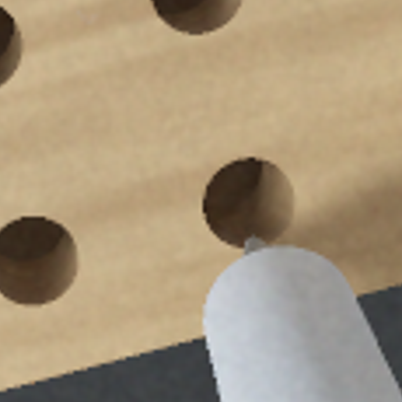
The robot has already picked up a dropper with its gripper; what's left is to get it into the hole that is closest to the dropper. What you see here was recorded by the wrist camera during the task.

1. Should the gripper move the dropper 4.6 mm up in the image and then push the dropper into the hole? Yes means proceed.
No. Swing the dropper's rear end 3 degrees right and 6 degrees up in the image, pivoting on its tip. Then make that move, and guide it straight in.
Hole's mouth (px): [248, 203]
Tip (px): [253, 244]
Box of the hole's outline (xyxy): [202, 158, 294, 248]
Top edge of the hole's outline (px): [250, 158]
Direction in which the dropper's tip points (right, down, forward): [0.01, -0.33, 0.94]
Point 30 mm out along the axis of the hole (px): [303, 271]
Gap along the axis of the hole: 1.2 mm
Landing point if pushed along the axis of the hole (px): [251, 242]
